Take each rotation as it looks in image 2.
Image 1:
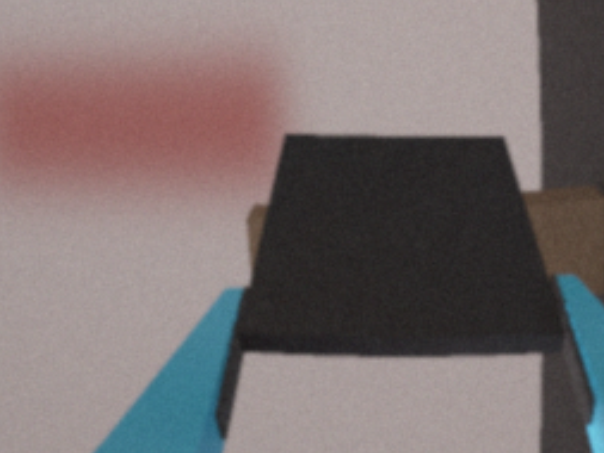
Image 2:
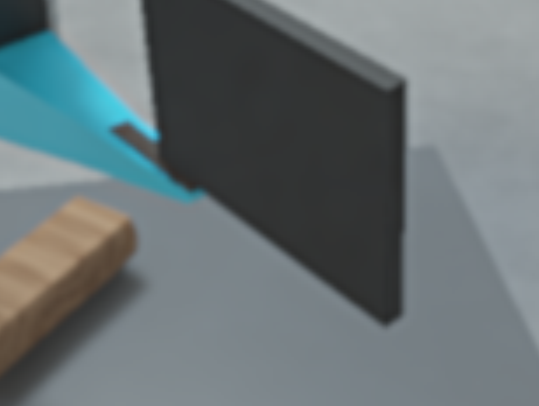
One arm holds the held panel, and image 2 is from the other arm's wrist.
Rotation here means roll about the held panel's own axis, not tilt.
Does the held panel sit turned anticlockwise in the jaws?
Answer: Yes
